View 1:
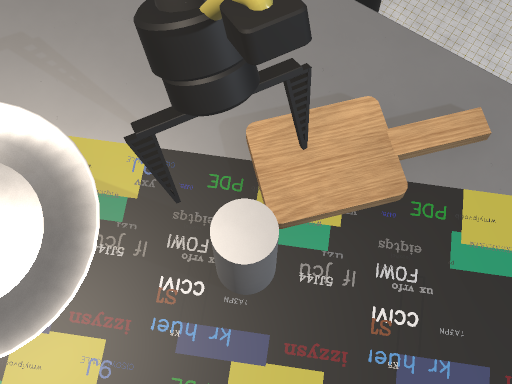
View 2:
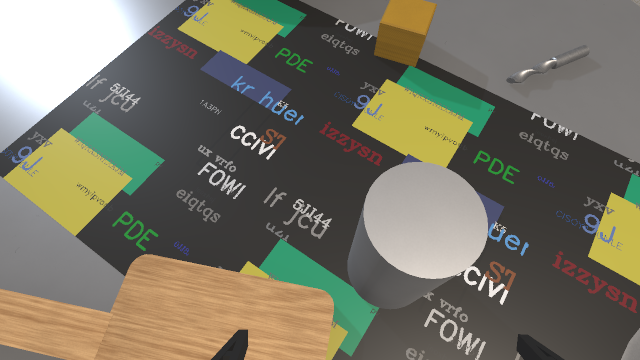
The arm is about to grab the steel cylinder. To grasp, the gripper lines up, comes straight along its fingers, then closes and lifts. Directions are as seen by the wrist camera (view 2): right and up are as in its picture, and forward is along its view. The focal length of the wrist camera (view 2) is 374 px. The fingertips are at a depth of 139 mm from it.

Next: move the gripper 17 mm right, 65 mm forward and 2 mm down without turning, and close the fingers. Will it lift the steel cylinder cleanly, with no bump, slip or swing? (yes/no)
no

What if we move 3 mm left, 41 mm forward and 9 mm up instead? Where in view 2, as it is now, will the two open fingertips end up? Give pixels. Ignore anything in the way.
(258, 283) and (466, 286)

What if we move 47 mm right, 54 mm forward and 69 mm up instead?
(359, 160) and (553, 163)

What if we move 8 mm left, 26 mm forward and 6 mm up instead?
(241, 298) and (467, 302)

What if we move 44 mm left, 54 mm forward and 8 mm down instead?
(183, 309) and (377, 312)
